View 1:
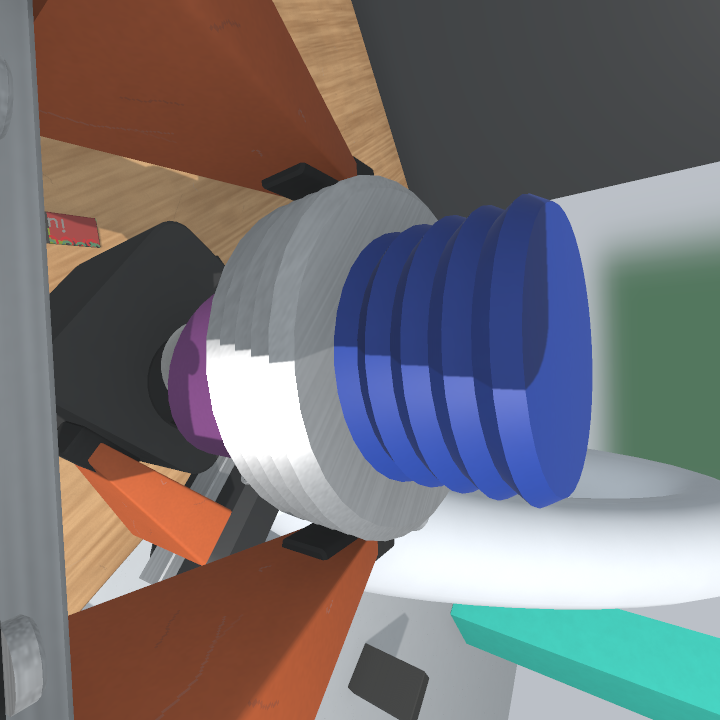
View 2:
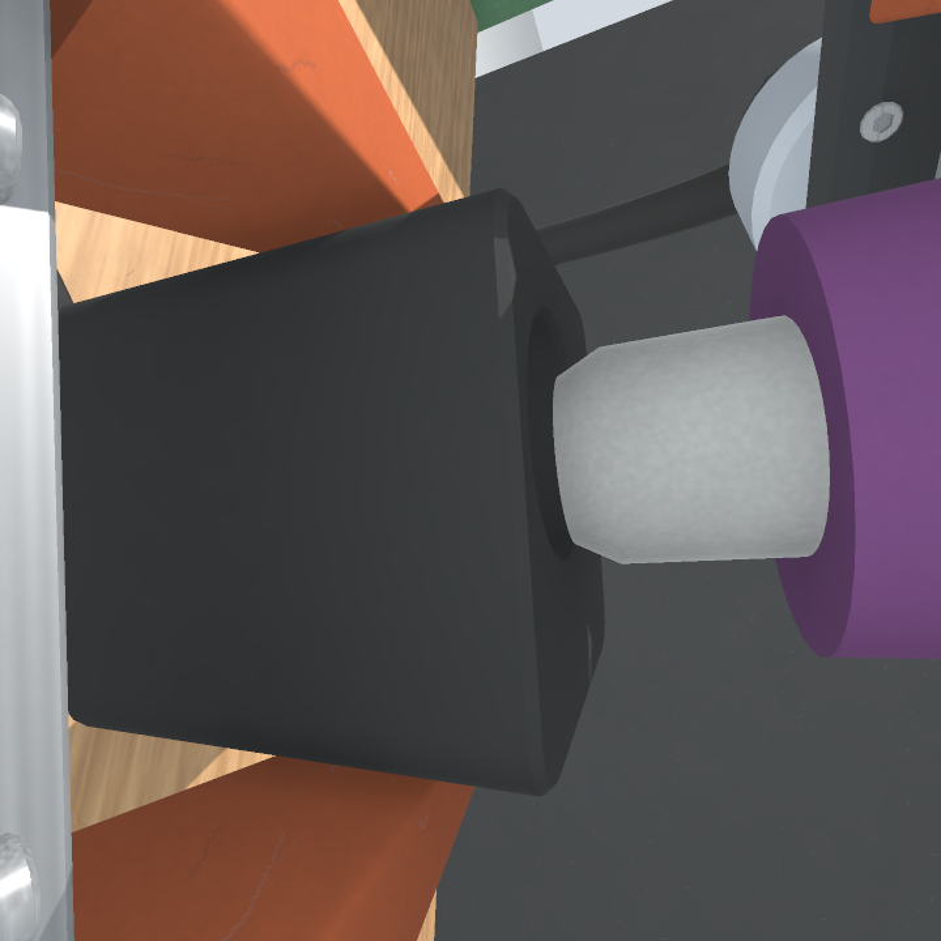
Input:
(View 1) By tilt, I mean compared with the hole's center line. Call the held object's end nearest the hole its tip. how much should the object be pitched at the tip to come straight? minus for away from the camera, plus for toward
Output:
+2.3°

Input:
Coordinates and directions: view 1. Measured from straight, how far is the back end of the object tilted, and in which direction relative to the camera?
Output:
2.3°, toward the camera

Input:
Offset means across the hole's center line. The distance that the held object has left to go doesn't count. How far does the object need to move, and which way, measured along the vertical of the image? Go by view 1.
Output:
4.1 mm toward the bottom
